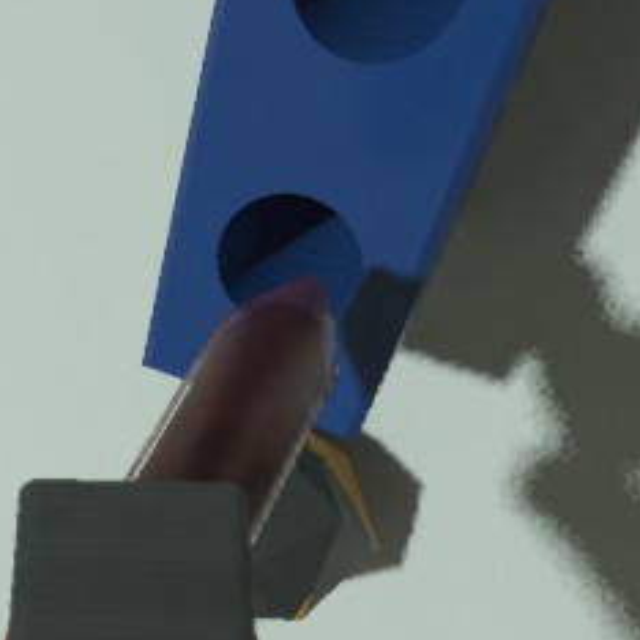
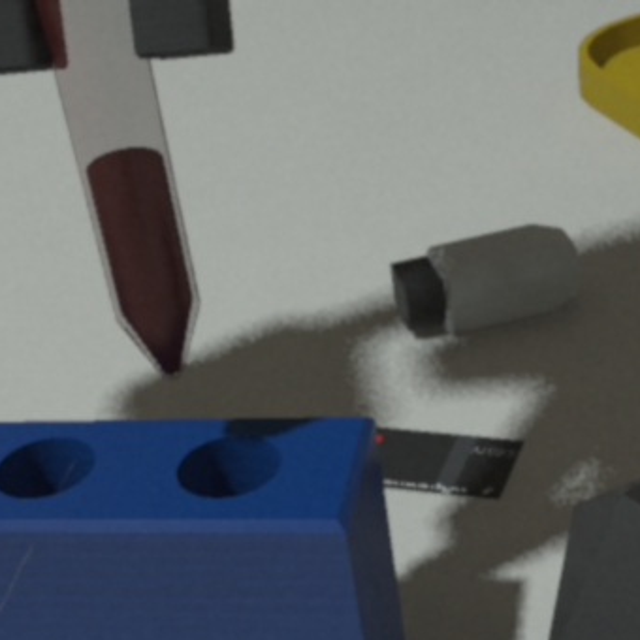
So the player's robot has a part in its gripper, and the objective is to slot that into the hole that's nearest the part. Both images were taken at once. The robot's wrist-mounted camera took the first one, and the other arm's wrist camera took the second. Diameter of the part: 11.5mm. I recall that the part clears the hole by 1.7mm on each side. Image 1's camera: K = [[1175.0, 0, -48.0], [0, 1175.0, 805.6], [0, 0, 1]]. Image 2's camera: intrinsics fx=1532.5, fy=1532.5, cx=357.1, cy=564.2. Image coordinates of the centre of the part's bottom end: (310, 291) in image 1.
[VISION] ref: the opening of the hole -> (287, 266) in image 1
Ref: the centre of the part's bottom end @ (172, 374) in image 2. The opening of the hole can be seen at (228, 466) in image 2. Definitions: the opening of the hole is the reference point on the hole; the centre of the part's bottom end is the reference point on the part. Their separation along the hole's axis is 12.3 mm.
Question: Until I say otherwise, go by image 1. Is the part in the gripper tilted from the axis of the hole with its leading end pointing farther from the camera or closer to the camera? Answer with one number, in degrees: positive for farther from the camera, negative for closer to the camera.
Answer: 0

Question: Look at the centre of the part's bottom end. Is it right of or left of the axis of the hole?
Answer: right

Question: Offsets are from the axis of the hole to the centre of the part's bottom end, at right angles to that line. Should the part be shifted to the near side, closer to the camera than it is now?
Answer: No

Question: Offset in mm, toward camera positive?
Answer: 7.4 mm

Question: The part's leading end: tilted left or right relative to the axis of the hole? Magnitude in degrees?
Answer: 0°
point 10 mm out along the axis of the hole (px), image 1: (254, 324)
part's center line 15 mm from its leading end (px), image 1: (254, 392)
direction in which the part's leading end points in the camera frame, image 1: [0.46, -0.77, 0.44]
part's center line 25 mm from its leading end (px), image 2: (134, 208)
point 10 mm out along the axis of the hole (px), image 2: (216, 406)
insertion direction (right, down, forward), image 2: [0.12, 0.77, 0.63]
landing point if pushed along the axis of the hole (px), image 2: (189, 448)
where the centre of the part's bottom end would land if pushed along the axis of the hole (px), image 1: (350, 217)
